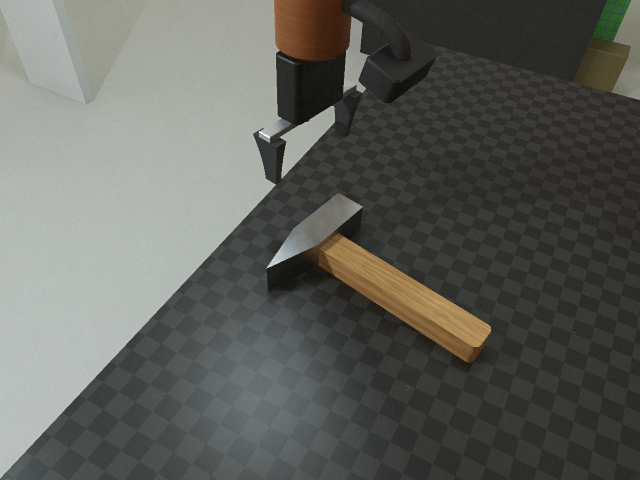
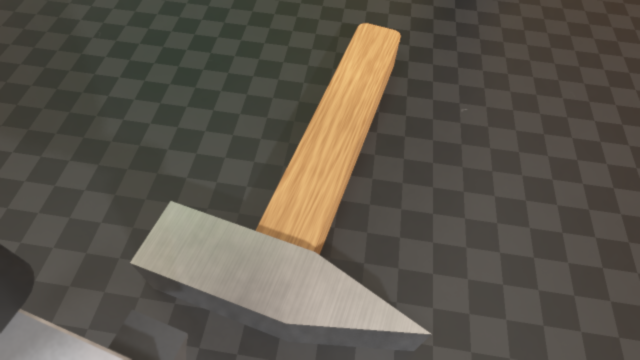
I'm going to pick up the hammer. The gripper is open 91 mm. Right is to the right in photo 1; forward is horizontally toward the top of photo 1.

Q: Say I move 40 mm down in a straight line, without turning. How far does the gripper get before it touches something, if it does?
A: All the way
